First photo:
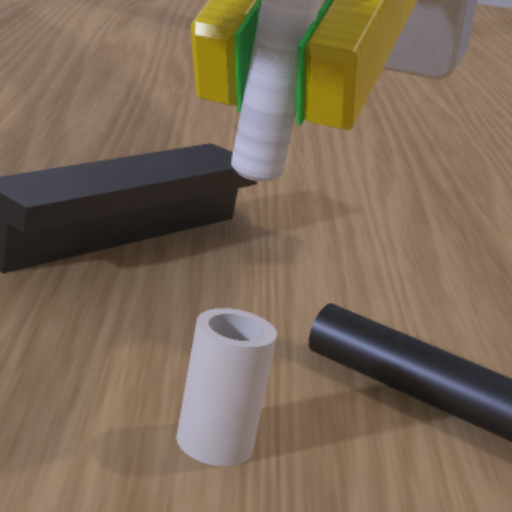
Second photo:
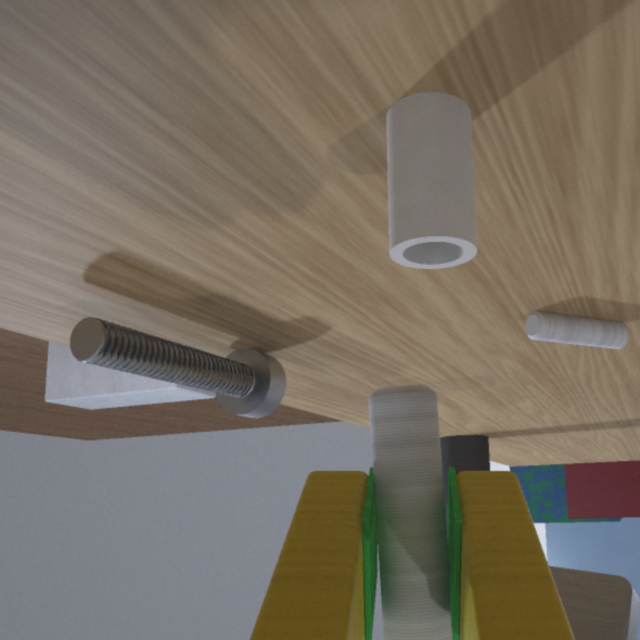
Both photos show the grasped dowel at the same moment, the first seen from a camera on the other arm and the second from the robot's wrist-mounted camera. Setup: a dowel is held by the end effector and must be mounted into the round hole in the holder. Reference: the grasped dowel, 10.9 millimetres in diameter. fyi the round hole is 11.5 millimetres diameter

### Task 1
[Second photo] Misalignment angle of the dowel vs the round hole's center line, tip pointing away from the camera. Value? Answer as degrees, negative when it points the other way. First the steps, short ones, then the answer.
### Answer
If it were straight, the dowel would be seen about 80° from end-on
It's seen about 85° from end-on
Its tail end leans 85 - 80 = 5° farther from the camera, so its tip points closer to the camera
Answer: -5
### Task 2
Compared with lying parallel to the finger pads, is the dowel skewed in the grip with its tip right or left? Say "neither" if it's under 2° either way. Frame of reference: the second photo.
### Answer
Left
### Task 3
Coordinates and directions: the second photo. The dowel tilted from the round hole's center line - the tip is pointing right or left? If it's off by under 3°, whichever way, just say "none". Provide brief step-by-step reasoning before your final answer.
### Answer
Tip at [402, 388]
30 mm back along its center line: [415, 578]
If it were straight, that would be at [406, 581]
The difference has a component of 7.9 px right
At about 6.49 px/mm, that's 7.9 / 6.49 = 1.2 mm
Its tail end leans asin(1.2 / 30) = 2° that way, so its tip points left
Answer: none
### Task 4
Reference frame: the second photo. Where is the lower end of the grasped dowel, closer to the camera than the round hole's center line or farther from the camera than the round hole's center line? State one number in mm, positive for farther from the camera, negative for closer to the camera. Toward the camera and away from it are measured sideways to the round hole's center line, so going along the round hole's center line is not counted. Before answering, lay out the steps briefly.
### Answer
The second photo: tip at [402, 388], round hole at [433, 253]
The first photo: tip at [255, 172], round hole at [236, 327]
Let g be the gap along the axis, d the offset away from the second photo's camera, and s the offset to the right in the second photo
s ≈ -6.1 mm
In the second photo it looks 20.9 mm out along the axis: 0.93 g + 0.36 d + 0.01 s = 20.9
In the first photo it looks 32.2 mm out along the axis: 0.9 g - 0.43 d - 0.11 s = 32.2
Solving: g = 28.1 mm, d = -14.4 mm
Answer: -14.4
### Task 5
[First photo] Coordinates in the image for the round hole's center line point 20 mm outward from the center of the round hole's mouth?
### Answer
[253, 236]
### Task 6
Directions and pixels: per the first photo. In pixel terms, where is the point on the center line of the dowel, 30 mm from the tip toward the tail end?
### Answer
[284, 33]
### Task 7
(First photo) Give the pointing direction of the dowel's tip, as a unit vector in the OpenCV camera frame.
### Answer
[-0.12, 0.89, 0.45]
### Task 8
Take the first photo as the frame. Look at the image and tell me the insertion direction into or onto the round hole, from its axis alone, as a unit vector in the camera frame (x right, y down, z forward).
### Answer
[-0.12, 0.93, 0.36]
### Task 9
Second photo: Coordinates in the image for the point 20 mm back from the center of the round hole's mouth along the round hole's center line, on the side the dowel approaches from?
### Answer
[436, 357]
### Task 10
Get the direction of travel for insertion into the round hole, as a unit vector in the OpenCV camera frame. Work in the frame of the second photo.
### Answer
[-0.03, -0.98, 0.18]
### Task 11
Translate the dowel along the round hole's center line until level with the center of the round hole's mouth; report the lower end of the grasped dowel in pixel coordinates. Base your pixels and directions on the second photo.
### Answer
[397, 222]
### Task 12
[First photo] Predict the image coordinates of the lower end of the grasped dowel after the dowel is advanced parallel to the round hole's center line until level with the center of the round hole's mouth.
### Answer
[233, 293]
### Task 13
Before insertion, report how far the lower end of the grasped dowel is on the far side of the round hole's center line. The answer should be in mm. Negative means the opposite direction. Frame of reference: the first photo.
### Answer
+15.7
